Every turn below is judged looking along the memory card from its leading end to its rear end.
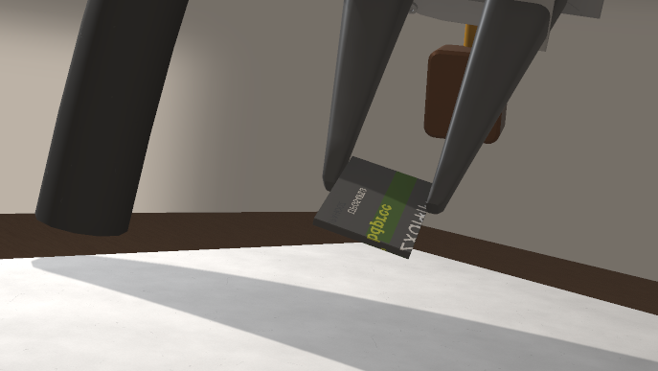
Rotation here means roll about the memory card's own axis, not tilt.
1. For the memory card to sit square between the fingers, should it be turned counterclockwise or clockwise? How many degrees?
9° counterclockwise
